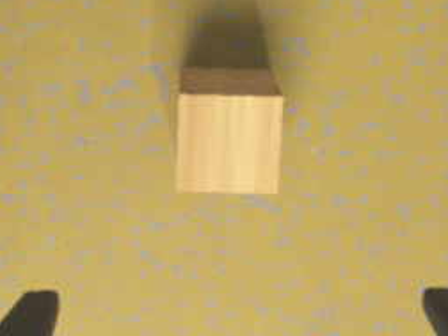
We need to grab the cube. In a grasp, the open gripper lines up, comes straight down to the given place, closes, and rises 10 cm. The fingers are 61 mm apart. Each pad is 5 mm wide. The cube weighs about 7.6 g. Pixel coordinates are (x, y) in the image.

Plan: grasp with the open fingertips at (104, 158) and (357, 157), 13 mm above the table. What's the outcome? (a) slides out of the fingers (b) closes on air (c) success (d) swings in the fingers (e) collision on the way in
c
